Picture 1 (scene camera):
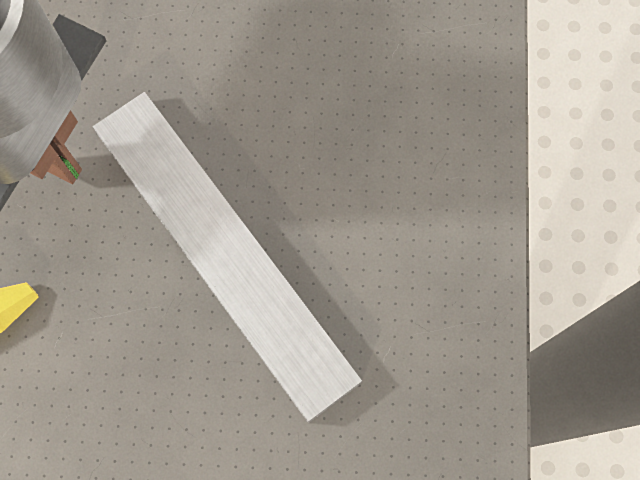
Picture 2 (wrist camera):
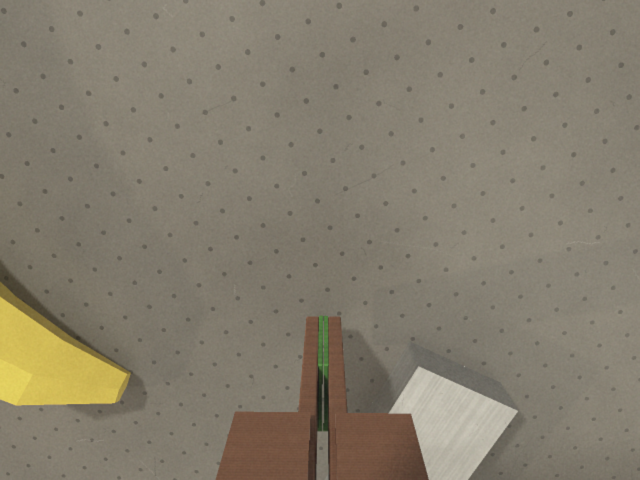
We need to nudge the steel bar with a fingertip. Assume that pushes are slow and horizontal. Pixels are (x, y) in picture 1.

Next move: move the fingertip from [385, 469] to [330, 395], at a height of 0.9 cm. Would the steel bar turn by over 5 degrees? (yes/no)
no
